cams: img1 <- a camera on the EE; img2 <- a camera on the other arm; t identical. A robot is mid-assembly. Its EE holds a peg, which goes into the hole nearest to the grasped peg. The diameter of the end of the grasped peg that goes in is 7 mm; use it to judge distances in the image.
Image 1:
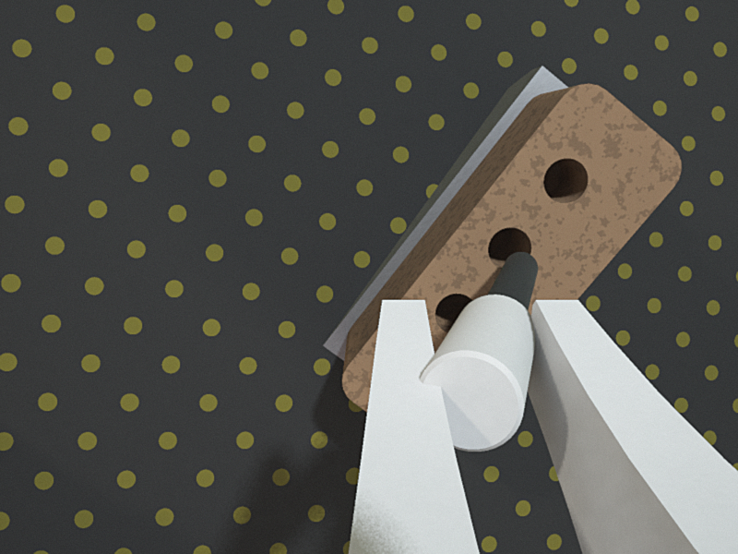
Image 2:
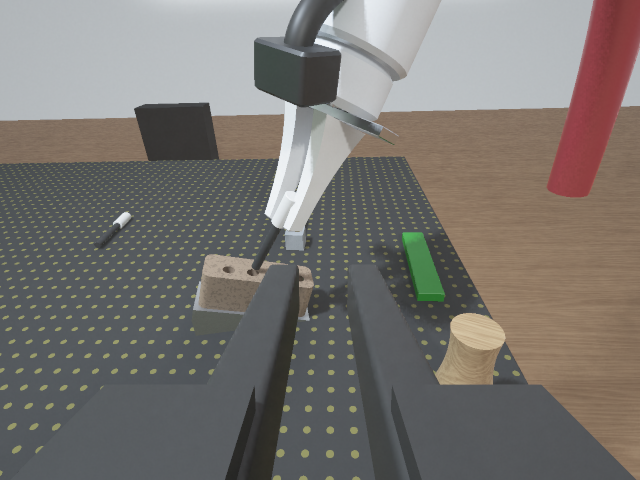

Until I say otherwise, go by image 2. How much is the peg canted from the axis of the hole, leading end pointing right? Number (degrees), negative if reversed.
-11
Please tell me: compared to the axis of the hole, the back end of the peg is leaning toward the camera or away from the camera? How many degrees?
toward, 13°
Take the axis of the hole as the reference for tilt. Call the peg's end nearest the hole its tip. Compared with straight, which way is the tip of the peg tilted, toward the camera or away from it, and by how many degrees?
Away from the camera, 13°
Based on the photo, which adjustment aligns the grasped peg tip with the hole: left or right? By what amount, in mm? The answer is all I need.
left, 1 mm
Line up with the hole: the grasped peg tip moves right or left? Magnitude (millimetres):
left, 1 mm
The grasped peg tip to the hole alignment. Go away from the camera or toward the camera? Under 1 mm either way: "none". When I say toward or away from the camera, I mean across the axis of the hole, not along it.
toward
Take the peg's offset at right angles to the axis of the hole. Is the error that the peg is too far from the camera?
Yes
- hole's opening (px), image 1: (509, 249)
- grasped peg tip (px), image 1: (520, 268)
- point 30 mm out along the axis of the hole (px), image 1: (548, 280)
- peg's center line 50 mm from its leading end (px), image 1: (494, 337)
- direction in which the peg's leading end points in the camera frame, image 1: [0.30, -0.20, 0.93]
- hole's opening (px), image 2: (252, 272)
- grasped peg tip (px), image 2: (255, 266)
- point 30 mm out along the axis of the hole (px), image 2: (259, 239)
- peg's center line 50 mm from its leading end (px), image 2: (279, 221)
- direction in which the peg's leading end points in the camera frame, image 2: [-0.45, 0.67, 0.59]
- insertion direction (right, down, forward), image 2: [-0.25, 0.85, 0.45]
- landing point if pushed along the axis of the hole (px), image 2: (255, 270)
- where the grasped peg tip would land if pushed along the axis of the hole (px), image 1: (517, 265)
